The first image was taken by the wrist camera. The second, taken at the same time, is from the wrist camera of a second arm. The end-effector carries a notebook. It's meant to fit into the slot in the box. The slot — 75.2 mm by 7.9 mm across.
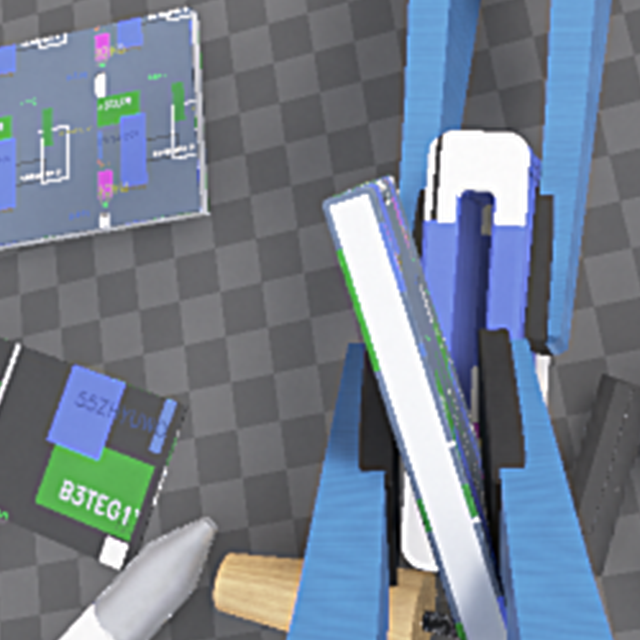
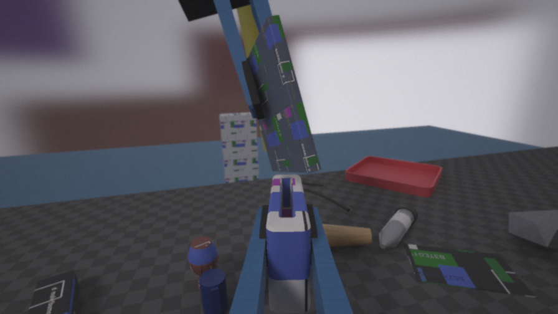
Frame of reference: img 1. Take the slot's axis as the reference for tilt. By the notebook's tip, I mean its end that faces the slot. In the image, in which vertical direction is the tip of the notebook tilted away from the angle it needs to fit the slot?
Up
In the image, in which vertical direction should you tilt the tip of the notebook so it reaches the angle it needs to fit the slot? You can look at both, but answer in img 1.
Down
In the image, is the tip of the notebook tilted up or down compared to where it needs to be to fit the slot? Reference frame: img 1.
up
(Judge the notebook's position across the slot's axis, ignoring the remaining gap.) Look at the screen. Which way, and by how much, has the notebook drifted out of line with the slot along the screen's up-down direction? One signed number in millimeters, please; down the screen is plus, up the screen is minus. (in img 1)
-2 mm
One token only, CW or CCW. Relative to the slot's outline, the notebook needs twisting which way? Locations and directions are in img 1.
CW
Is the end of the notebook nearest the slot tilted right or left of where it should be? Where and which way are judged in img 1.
left
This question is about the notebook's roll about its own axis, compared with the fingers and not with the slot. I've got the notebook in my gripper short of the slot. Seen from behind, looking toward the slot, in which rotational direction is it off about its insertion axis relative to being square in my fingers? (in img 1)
Counter-clockwise
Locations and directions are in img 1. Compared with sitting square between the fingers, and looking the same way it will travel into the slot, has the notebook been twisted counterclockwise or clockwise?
counterclockwise
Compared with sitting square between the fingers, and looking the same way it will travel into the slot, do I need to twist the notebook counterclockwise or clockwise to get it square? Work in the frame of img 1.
clockwise
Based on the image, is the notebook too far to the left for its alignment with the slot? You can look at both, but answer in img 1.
Yes
